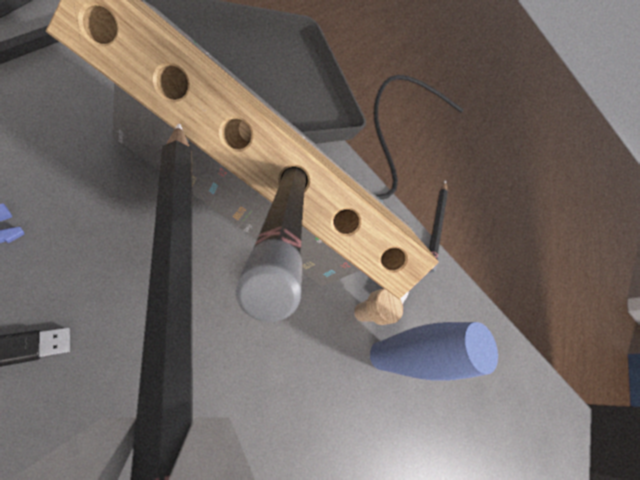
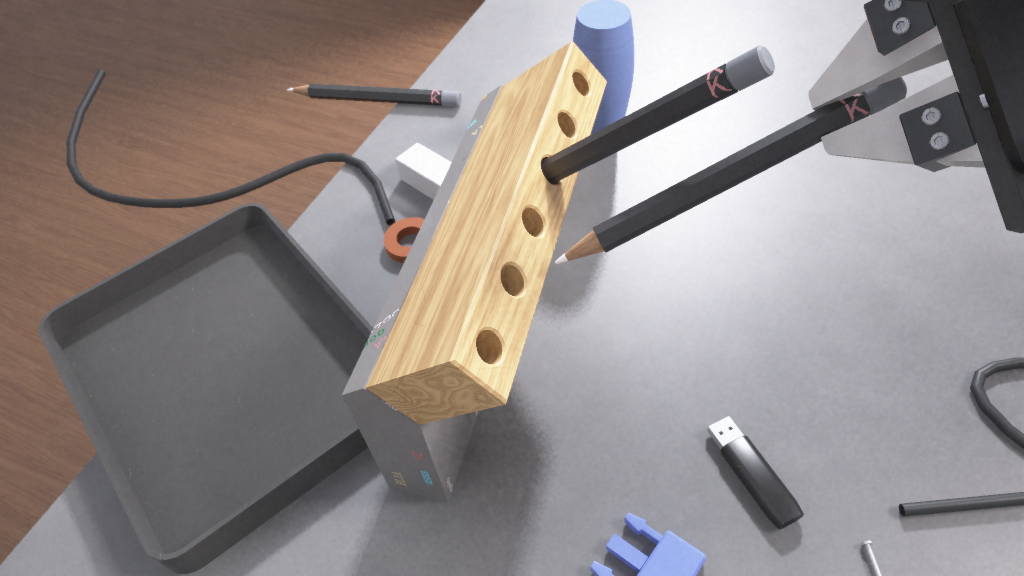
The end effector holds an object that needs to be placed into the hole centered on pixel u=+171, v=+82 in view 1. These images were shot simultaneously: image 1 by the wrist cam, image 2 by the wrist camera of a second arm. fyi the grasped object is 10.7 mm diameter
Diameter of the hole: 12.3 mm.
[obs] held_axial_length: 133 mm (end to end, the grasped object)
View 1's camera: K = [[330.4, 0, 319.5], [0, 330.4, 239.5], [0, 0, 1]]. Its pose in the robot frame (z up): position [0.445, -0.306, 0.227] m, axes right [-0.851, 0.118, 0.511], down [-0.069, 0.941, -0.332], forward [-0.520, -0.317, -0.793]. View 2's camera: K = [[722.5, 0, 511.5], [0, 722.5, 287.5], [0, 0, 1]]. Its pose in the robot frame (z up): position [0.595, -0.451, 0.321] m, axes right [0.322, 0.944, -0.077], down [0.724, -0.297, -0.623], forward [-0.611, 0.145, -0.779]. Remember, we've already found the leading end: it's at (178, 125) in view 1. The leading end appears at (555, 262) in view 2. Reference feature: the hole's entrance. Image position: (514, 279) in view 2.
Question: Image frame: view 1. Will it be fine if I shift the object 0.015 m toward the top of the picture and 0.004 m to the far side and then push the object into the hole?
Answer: No. Swing the object's back end 27.8° toward the top of the picture and 15.6° to the far side, pivoting on its leading end. Then make that move, and slide it straight in.
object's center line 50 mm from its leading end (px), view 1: (174, 218)
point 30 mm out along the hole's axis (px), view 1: (132, 74)
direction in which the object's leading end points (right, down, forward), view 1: [-0.24, -0.75, 0.61]
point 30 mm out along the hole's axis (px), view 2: (575, 255)
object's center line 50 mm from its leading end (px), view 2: (677, 199)
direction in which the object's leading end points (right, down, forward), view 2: [-0.87, 0.45, 0.18]
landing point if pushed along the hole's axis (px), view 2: (539, 269)
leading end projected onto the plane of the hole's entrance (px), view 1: (186, 124)
